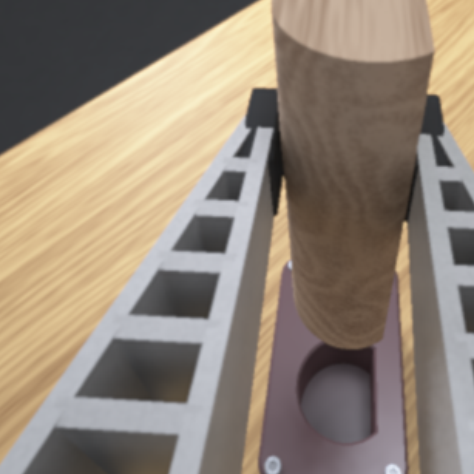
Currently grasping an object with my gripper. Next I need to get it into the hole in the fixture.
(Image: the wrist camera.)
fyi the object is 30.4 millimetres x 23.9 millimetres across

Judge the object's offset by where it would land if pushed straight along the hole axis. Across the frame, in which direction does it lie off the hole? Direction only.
left
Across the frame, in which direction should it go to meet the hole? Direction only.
right
